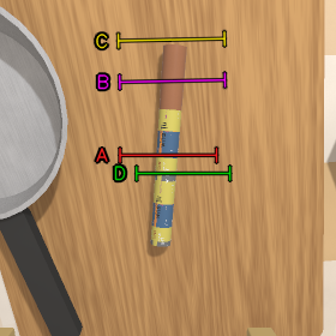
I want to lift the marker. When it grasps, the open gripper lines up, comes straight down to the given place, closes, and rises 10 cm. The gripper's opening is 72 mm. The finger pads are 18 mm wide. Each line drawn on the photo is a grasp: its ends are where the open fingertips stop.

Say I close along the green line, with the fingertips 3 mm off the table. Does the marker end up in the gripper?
Yes.
